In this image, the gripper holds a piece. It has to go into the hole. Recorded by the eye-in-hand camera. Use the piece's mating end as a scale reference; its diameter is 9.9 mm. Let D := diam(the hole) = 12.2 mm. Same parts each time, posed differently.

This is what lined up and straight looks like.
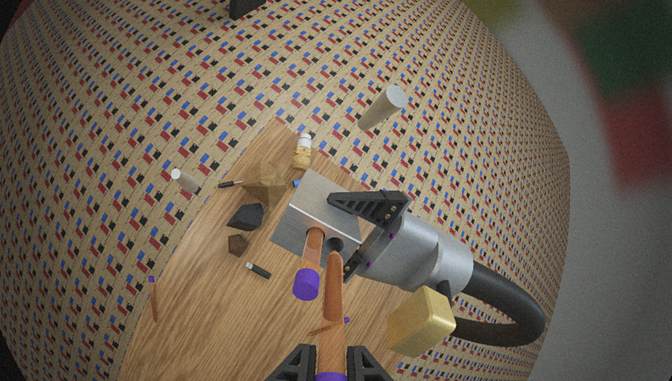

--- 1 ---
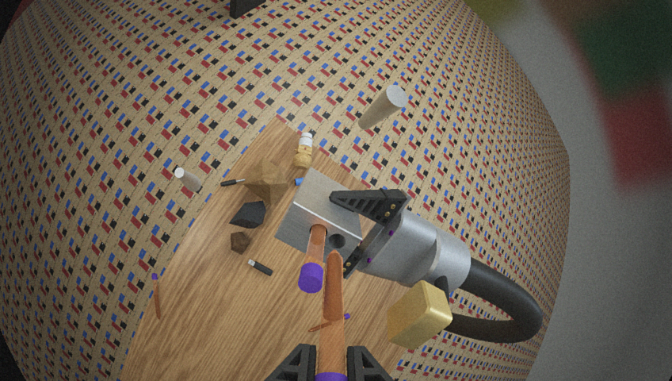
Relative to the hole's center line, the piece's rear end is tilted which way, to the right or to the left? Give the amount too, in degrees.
0°
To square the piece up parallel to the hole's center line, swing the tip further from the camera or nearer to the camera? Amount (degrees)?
0°

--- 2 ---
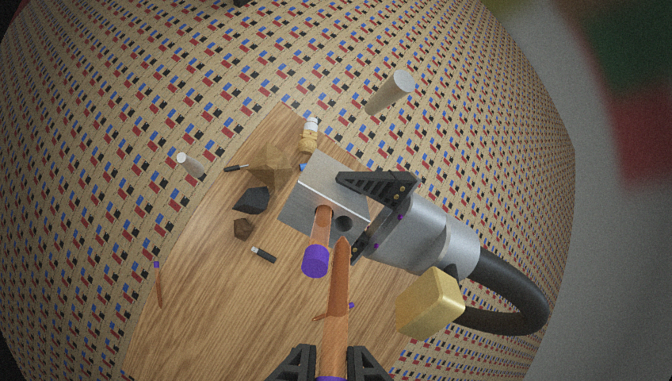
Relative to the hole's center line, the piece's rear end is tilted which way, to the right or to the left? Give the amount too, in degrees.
Left, 2°
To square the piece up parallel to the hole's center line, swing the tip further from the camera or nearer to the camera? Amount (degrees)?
Further, 6°

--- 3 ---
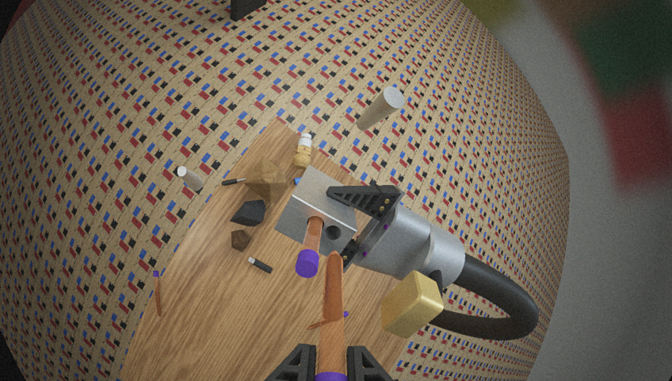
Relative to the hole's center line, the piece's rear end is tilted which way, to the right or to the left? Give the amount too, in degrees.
0°
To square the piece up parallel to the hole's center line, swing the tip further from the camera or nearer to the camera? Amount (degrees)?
0°

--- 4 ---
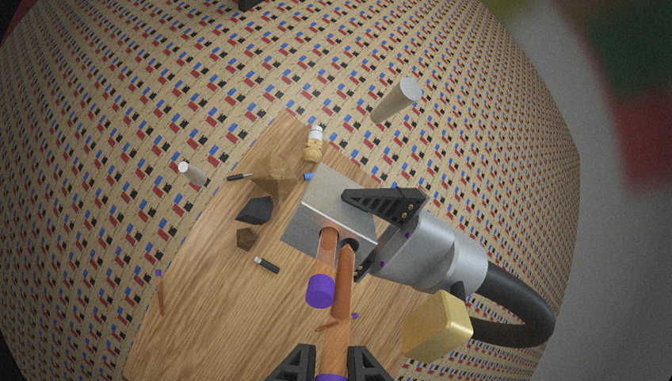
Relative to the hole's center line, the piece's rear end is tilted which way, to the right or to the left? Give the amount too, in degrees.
Left, 3°
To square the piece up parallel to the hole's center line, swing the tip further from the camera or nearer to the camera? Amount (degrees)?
Further, 2°

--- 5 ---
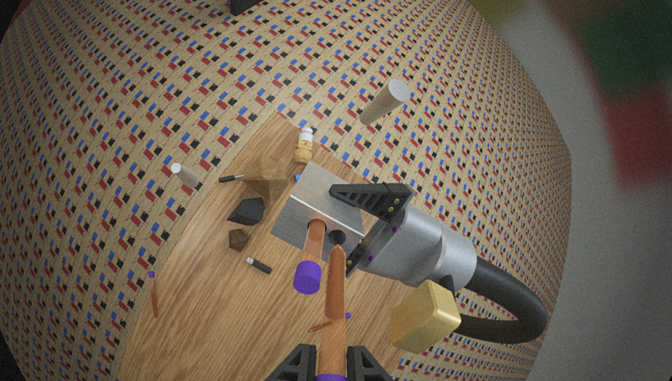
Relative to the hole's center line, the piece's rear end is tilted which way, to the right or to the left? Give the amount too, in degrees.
Left, 1°
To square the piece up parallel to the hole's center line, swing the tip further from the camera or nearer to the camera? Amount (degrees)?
Further, 3°

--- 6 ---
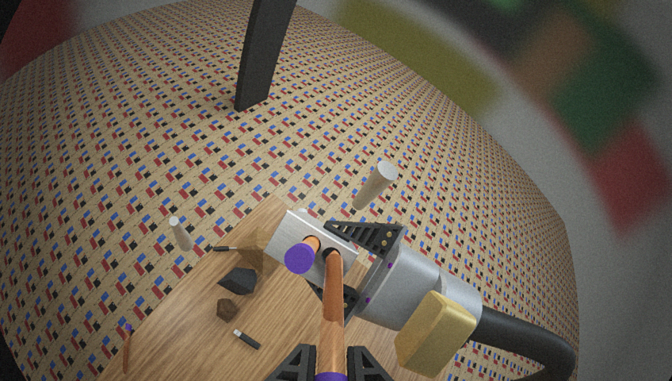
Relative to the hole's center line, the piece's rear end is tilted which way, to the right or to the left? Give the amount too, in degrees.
Left, 1°
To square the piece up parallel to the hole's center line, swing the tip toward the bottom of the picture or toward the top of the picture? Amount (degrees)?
Down, 26°

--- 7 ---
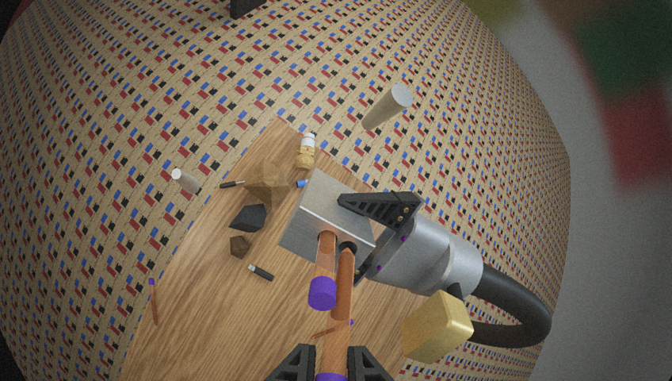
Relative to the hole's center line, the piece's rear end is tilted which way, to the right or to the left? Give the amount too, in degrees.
Left, 5°
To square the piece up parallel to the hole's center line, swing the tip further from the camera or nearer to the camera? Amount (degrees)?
Further, 2°
